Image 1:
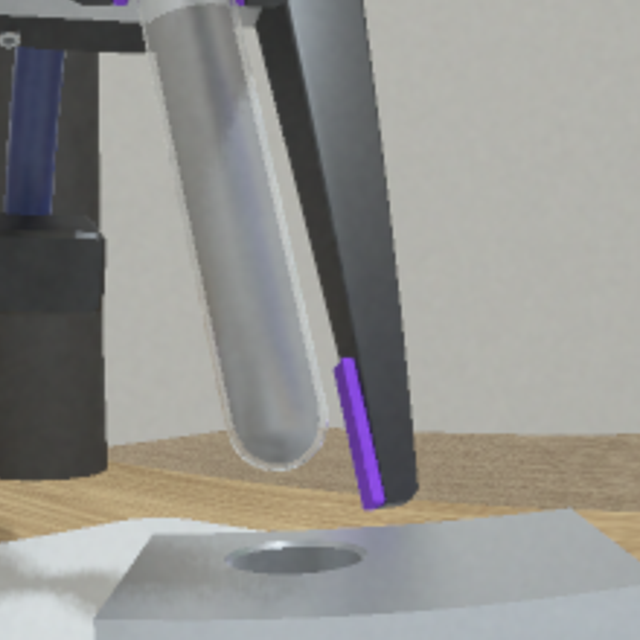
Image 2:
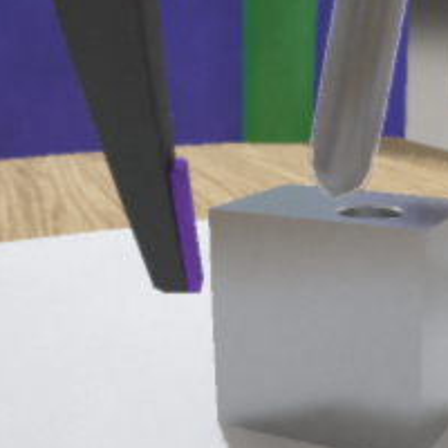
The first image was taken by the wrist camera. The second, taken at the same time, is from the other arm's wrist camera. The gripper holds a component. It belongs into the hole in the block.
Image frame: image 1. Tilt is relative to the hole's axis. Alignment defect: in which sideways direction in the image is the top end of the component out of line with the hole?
Left
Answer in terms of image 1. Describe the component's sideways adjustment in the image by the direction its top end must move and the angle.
Right, 10°
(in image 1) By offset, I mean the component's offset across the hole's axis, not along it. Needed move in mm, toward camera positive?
19.6 mm
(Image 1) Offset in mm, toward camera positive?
-19.6 mm
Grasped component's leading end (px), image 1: (287, 468)
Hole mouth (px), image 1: (296, 556)
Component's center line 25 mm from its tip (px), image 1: (245, 273)
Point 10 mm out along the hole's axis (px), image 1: (293, 465)
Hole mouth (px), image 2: (370, 211)
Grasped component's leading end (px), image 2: (335, 196)
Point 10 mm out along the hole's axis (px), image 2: (371, 164)
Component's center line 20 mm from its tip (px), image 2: (353, 91)
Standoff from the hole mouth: 6.5 mm
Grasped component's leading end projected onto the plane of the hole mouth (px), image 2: (335, 229)
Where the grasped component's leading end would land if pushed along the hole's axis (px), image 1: (289, 518)
